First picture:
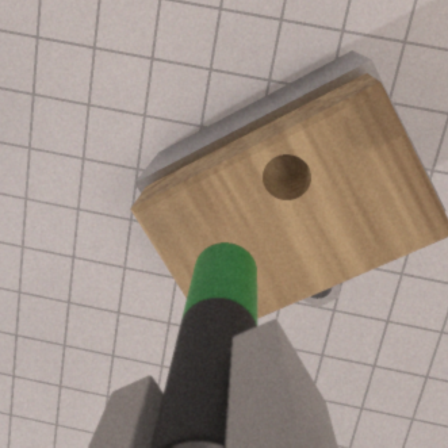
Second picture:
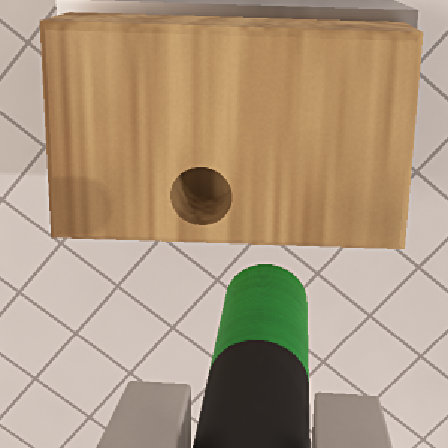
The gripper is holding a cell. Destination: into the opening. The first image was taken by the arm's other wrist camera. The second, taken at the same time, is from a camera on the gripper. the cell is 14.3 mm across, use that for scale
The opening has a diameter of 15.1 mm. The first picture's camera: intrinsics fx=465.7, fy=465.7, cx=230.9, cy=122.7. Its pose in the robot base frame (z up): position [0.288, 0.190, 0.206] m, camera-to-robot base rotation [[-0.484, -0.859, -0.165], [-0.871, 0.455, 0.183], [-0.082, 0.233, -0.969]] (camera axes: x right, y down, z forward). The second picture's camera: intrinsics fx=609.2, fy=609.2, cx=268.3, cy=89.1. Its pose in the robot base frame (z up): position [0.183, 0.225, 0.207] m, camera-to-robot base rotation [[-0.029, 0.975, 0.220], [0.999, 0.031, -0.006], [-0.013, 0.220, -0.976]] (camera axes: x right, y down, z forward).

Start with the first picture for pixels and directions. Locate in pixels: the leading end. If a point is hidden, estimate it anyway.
(225, 270)
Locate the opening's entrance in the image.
(286, 177)
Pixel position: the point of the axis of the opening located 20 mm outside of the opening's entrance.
(289, 203)
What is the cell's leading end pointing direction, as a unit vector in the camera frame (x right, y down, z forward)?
[0.05, -0.22, 0.97]
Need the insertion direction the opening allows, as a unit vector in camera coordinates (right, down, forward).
[0.08, -0.23, 0.97]
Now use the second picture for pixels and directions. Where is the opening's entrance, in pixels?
(201, 196)
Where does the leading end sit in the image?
(266, 300)
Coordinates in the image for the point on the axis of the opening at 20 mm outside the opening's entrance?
(189, 233)
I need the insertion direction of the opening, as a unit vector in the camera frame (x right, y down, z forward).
[0.01, -0.22, 0.98]
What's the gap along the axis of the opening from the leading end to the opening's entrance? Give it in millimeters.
42.6 mm
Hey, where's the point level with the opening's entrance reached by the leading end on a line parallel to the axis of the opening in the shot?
(269, 202)
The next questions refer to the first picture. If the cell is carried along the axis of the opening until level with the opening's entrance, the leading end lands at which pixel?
(238, 197)
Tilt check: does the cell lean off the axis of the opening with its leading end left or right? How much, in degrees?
left, 2 degrees
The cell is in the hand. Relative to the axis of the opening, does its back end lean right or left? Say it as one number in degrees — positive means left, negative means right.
-2
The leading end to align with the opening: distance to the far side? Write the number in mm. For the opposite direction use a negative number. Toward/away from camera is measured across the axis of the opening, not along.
-7.6
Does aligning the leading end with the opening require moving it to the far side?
no
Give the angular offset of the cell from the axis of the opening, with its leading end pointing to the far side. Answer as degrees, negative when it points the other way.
1
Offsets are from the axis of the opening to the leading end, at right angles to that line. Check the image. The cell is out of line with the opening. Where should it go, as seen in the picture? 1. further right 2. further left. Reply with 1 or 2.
1
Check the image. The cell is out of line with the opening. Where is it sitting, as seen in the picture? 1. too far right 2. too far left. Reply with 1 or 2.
2
